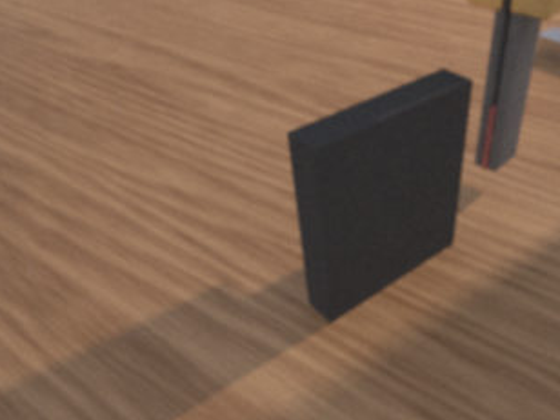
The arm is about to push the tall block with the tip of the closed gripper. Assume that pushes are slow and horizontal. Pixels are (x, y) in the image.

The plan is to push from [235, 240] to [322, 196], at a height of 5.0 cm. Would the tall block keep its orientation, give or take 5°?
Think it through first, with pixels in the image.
In the image, it goes mostly right.
The center of mass is at [385, 198]. Projected to the push's height, it's at [386, 165].
The push's line passes through the center of mass.
Pushing right, through the center of mass, slides it with almost no turn.
Answer: Yes.
